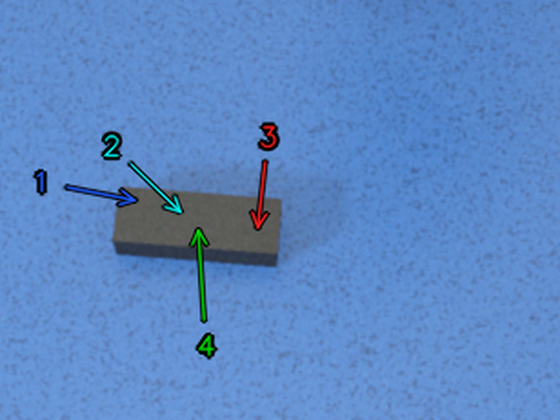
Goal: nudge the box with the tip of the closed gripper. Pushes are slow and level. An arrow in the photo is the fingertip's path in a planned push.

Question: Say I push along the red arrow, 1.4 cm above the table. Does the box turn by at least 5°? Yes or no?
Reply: Yes
